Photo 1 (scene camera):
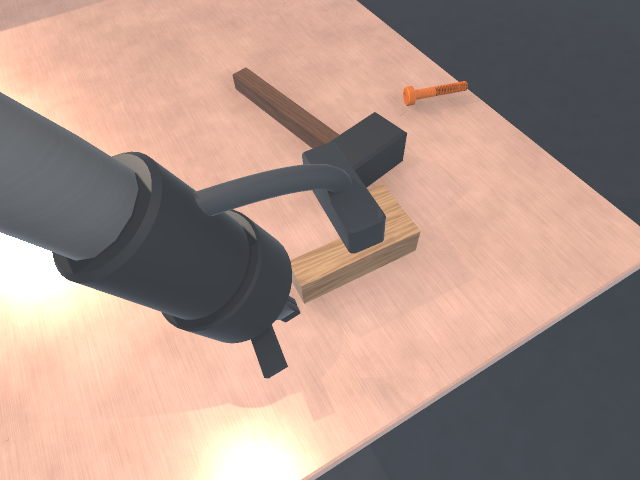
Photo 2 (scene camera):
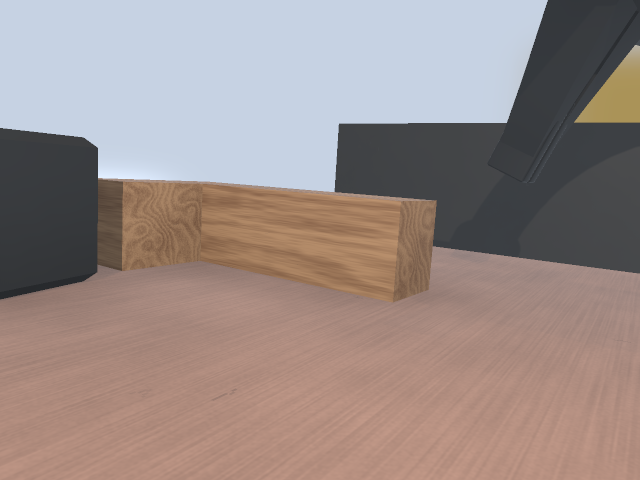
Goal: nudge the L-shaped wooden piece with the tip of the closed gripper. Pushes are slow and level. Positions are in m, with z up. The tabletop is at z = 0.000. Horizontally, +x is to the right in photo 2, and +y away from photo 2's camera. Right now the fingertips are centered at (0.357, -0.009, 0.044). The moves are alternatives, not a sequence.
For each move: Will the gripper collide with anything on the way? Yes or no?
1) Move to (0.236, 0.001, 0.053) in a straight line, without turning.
No
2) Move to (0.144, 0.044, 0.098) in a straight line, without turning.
No
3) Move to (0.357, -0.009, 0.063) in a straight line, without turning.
No
